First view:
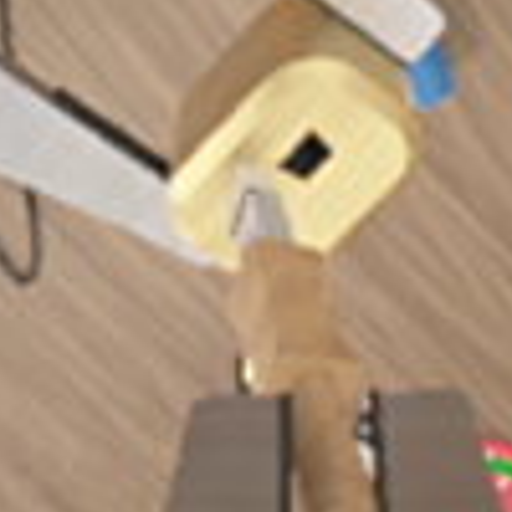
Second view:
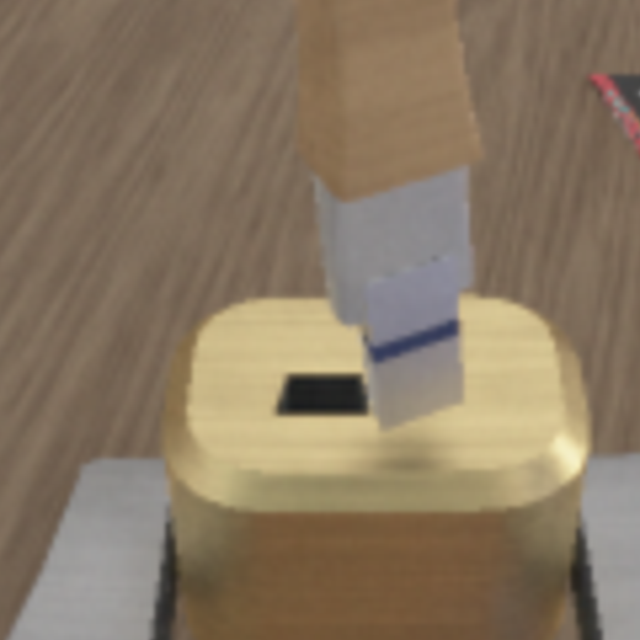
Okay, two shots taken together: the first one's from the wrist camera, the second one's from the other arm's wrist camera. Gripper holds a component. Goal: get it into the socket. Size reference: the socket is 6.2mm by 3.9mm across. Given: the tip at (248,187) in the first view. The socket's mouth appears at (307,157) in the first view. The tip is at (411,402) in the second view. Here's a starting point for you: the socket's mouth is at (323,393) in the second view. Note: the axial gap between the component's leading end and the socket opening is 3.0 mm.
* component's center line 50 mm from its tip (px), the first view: (331,483)
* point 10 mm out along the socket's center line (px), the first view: (312,203)
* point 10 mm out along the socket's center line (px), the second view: (320,284)
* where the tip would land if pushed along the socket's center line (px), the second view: (410,433)
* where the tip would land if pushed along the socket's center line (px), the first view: (247,174)
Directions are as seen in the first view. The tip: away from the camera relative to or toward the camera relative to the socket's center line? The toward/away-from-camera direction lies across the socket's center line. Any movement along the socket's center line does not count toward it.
away
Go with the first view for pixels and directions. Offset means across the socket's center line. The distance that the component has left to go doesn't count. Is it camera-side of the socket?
No.
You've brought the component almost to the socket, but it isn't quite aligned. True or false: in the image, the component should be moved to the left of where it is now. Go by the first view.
False
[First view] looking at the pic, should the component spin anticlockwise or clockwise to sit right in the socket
clockwise
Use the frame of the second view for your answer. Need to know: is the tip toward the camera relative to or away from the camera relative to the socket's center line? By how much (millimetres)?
toward, 3.6 mm
